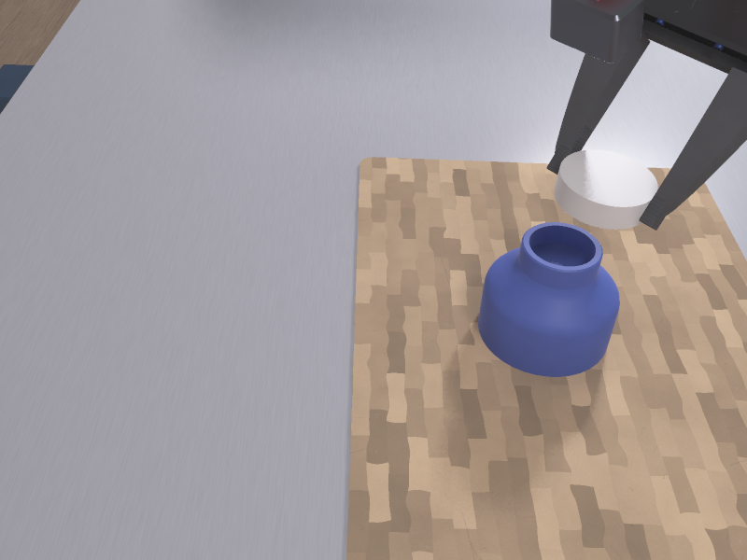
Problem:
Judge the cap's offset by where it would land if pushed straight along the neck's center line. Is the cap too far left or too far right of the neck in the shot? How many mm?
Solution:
Right, 15.0 mm

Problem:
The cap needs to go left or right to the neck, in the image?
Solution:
Left

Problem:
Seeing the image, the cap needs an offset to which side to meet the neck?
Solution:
The left

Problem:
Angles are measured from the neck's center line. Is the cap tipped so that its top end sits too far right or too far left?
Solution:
right

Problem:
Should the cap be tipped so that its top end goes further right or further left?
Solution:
left

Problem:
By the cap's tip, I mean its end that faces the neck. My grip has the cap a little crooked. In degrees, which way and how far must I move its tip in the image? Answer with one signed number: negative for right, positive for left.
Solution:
-2°

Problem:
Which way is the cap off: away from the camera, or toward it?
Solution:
toward
